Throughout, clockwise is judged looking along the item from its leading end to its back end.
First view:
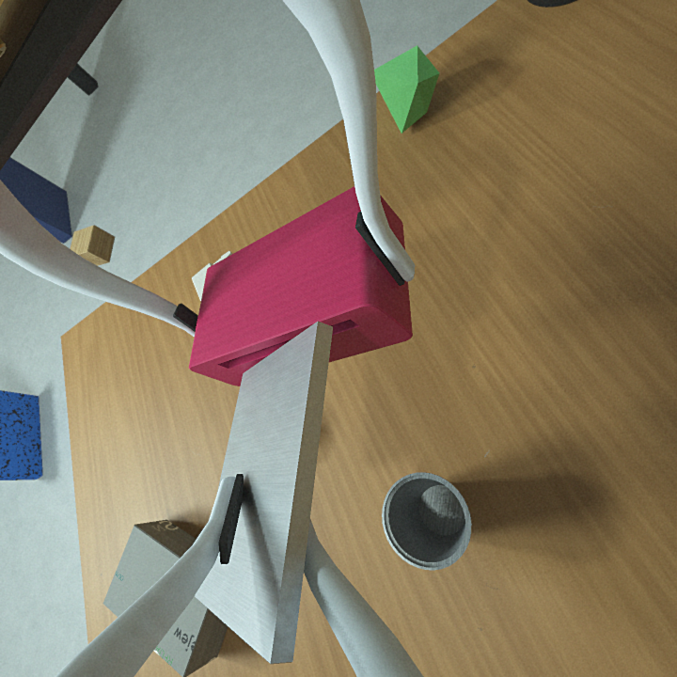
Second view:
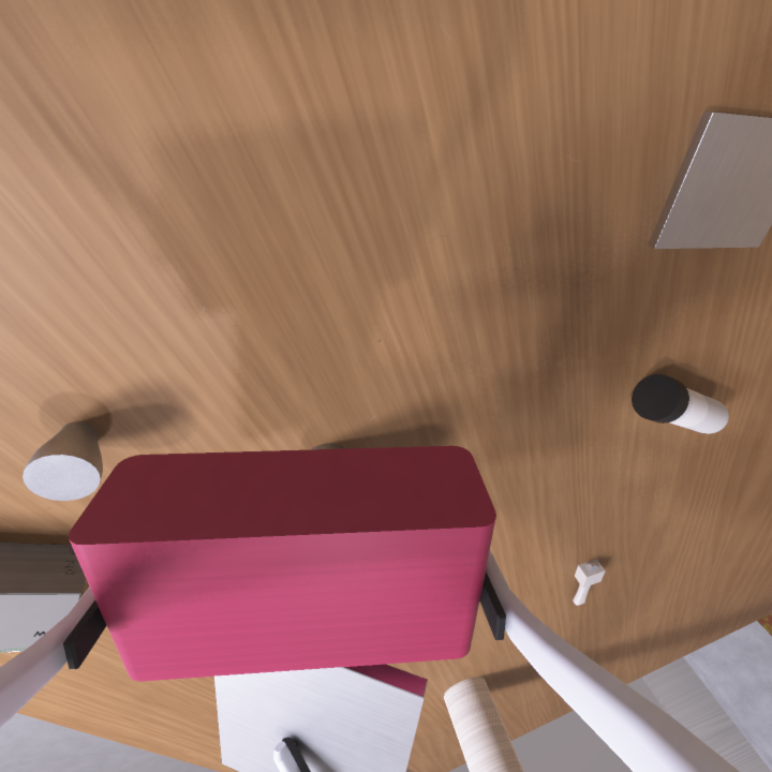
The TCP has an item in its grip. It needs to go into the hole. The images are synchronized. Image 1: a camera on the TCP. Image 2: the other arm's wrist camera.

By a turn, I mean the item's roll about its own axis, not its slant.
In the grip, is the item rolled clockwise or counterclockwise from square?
counterclockwise
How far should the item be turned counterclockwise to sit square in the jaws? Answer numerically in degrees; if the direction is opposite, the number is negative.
-28
